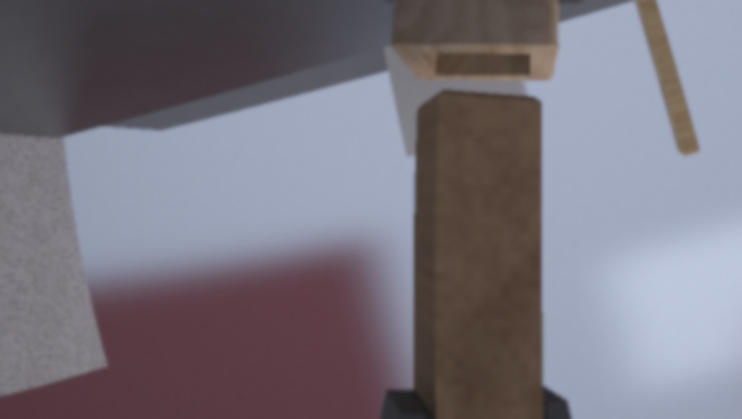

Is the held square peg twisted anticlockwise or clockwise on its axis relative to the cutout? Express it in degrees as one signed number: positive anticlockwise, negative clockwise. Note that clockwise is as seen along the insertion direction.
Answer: -21
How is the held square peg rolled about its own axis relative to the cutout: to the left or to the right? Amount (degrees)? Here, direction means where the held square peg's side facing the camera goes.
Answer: Right, 21°
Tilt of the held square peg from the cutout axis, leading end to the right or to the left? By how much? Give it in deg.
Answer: 0°
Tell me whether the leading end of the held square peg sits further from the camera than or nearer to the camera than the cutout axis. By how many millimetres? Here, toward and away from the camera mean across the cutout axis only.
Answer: Nearer, 8.9 mm
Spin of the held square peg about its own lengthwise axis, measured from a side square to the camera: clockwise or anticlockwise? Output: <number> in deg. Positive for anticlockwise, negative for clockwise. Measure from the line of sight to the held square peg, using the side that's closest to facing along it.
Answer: -17
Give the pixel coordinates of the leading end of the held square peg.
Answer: [476, 100]
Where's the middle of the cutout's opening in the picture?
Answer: [479, 65]
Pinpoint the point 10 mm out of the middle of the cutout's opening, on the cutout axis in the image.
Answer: [478, 109]
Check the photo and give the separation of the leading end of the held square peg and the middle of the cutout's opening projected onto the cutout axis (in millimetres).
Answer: 9.4 mm
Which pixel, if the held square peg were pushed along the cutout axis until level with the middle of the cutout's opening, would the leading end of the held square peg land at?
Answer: [477, 56]
